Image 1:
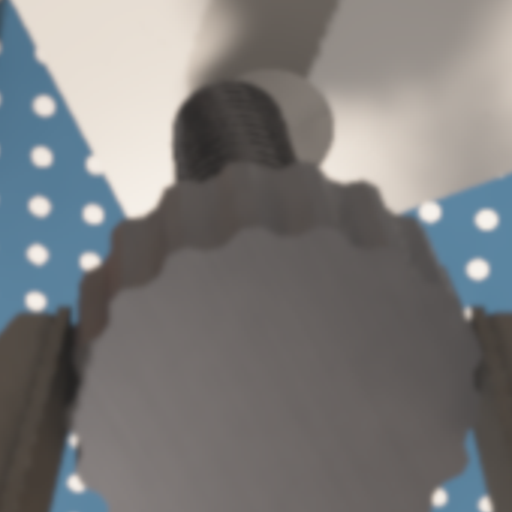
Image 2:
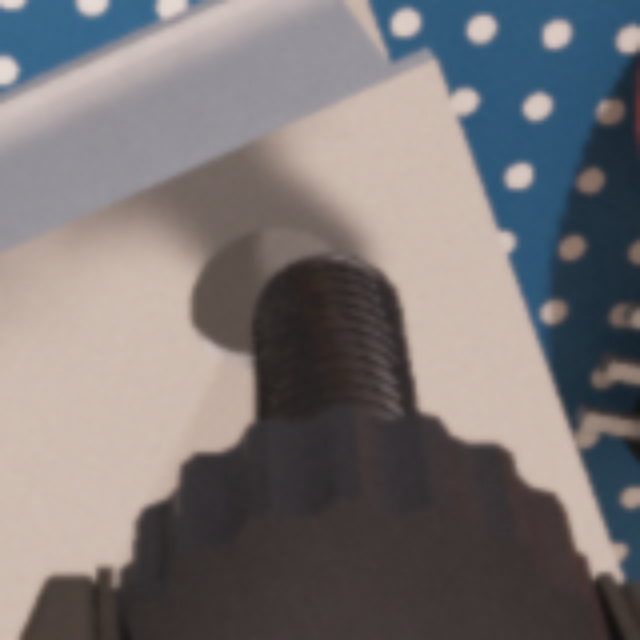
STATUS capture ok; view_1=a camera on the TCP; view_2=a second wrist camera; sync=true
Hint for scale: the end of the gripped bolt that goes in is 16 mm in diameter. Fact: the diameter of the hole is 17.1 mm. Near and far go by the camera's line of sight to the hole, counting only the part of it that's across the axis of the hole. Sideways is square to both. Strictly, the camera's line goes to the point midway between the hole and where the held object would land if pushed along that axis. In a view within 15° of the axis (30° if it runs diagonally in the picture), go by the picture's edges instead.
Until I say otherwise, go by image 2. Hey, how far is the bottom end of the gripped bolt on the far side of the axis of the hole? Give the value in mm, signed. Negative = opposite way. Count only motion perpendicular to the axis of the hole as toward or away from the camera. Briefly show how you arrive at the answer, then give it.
Image 2: tip at [327, 317], hole at [269, 300]
Image 1: tip at [228, 131], hole at [272, 127]
Let g be the gap along the axis, d the offset away from image 2's camera, and s the offset to the right in image 2
s ≈ 4.7 mm
In image 2 it looks 4.1 mm out along the axis: 0.53 g + 0.85 d - 0.02 s = 4.1
In image 1 it looks 2.0 mm out along the axis: 0.41 g - 0.69 d + 0.6 s = 2.0
Solving: g = 3.1 mm, d = 3.0 mm
=> +3.0

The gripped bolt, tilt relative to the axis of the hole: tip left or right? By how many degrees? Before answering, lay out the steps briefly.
Tip at [327, 317]
50 mm back along its center line: [350, 609]
If it were straight, that would be at [479, 617]
The difference has a component of 111.8 px left
At about 12.29 px/mm, that's 111.8 / 12.29 = 9.1 mm
Its back end leans asin(9.1 / 50) = 10° that way, so its tip points right
=> Right, 10°

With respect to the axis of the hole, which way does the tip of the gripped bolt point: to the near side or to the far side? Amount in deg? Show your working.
Tip at [327, 317]
50 mm back along its center line: [350, 609]
If it were straight, that would be at [479, 617]
The difference has a component of 50.5 px to the near side
At about 9.32 px/mm, that's 50.5 / 9.32 = 5.4 mm
Its back end leans asin(5.4 / 50) = 6° that way, so its tip points to the far side
=> Far side, 6°
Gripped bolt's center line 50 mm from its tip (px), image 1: [265, 337]
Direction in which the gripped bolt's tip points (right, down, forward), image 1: [-0.10, -0.36, 0.93]
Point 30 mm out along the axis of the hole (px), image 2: [341, 458]
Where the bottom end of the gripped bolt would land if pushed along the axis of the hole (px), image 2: [320, 303]
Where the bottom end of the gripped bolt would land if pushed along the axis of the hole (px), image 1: [231, 122]
